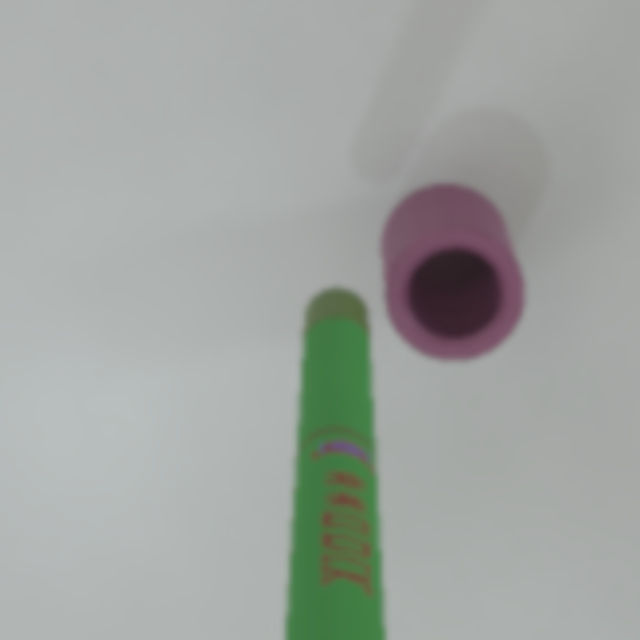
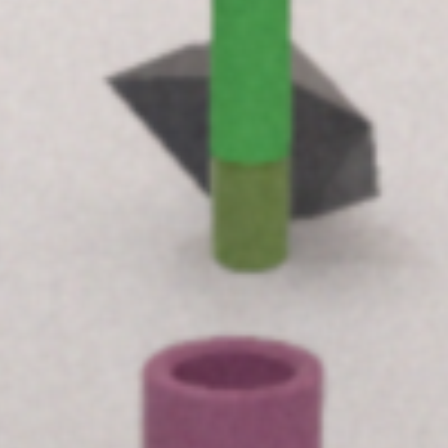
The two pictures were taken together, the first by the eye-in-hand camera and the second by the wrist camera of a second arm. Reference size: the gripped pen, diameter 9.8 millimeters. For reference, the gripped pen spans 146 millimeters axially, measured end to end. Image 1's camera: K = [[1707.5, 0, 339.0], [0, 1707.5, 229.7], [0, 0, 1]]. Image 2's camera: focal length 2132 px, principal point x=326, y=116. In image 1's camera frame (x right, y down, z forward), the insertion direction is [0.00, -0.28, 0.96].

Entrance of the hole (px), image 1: x=455, y=296
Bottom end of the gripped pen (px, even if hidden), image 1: x=336, y=316
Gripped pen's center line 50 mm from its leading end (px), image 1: x=336, y=449
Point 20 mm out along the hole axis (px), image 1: x=464, y=340
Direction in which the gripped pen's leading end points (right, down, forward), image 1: [0.00, -0.28, 0.96]
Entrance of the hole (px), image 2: x=233, y=365
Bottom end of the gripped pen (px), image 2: x=250, y=264
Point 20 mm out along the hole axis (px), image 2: x=233, y=203
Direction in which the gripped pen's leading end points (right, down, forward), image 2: [-0.01, 0.97, 0.23]
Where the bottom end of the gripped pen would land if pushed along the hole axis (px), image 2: x=250, y=316
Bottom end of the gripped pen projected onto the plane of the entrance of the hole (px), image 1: x=336, y=301

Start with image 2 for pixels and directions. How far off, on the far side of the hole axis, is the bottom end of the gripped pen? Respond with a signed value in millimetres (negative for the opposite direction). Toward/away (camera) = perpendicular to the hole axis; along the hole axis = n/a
18.2

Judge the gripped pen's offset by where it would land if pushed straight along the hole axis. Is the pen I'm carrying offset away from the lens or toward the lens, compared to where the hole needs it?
It's offset away from the lens.
